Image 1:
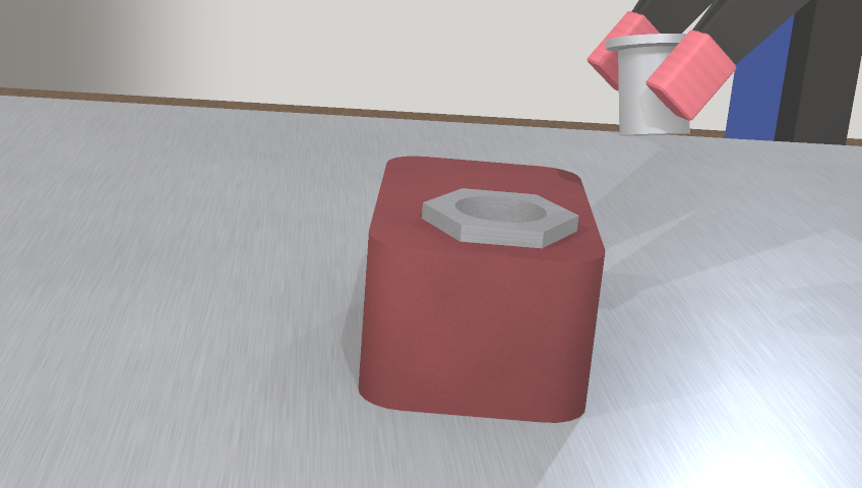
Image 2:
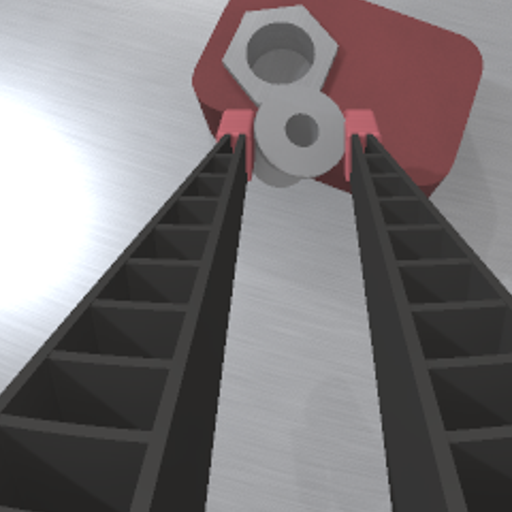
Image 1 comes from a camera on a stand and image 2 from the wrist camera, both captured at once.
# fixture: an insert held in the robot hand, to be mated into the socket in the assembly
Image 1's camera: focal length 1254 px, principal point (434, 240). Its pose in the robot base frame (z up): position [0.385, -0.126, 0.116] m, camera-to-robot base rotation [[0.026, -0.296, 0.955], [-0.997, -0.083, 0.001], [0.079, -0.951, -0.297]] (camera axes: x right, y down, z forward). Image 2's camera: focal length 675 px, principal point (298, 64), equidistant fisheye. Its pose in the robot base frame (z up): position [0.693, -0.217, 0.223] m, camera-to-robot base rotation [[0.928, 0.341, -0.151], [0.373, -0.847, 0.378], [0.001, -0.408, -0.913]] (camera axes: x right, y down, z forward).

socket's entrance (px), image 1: (500, 208)
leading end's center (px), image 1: (654, 134)
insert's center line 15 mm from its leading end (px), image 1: (653, 69)
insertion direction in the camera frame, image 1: [-0.08, 0.95, 0.30]
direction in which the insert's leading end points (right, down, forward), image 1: [0.03, 1.00, 0.06]
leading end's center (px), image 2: (279, 157)
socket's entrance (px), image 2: (280, 52)
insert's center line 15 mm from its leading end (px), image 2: (294, 139)
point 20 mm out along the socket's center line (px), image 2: (278, 21)
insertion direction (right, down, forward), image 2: [0.00, 0.41, 0.91]
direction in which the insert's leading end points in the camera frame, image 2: [-0.27, 0.40, 0.88]
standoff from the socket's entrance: 17 mm
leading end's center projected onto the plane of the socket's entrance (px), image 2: (280, 174)
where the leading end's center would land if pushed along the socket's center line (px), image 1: (645, 204)
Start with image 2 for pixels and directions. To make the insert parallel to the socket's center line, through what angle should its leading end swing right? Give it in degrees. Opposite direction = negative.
15.3
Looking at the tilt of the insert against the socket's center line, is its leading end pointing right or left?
left
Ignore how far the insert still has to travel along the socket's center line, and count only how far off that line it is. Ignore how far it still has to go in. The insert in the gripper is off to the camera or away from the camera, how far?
To the camera, 37 mm.
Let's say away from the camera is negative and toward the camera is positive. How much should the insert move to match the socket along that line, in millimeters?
-37 mm
